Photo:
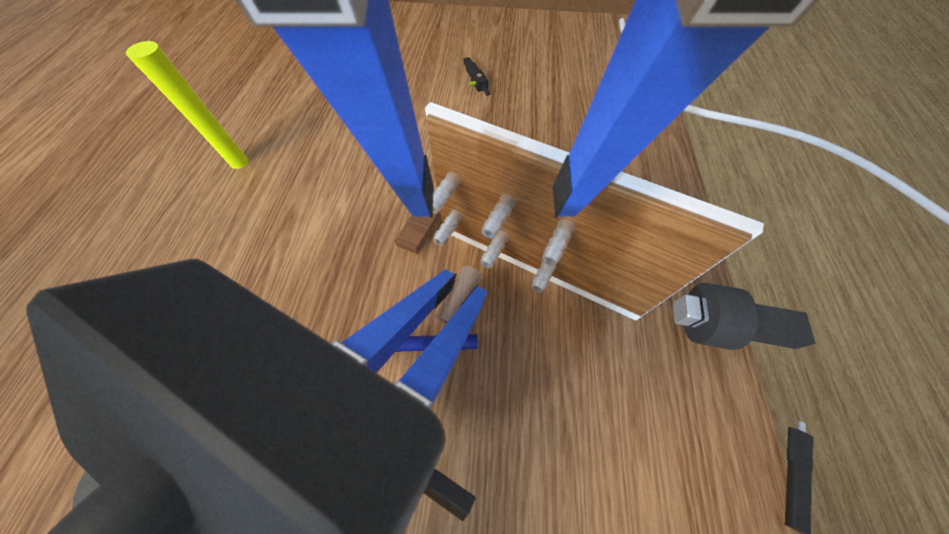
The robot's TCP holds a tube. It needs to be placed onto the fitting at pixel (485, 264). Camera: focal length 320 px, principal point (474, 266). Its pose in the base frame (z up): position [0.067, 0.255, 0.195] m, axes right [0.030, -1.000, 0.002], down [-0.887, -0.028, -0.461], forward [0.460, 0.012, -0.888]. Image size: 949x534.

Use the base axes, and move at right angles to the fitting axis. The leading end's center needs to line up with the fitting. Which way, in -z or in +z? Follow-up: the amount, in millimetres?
+z, 10.1 mm
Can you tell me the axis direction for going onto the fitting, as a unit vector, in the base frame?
[0.89, -0.45, 0.00]
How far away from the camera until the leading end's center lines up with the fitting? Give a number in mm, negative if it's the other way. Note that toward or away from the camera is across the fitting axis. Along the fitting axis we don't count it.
-11.4
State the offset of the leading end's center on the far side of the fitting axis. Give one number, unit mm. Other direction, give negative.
+11.4
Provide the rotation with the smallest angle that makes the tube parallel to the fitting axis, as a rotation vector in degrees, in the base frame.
[1, 1, -2]
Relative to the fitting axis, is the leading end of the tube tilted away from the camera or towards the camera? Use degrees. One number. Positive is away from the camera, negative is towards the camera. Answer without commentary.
-1
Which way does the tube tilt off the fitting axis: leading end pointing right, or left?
Left
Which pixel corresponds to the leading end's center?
(472, 271)
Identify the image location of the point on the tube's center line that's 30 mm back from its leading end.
(450, 313)
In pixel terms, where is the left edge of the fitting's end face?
(480, 261)
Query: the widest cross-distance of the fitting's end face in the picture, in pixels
12 px
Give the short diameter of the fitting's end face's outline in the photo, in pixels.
5 px
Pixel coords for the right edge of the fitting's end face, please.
(490, 267)
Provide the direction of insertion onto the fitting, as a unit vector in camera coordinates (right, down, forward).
[0.47, -0.78, 0.41]
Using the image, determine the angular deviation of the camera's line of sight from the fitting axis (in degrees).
65°
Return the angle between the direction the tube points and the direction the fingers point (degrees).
27°
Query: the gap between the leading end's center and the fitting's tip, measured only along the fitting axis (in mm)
3.3 mm
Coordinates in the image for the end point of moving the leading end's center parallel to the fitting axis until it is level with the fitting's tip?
(475, 267)
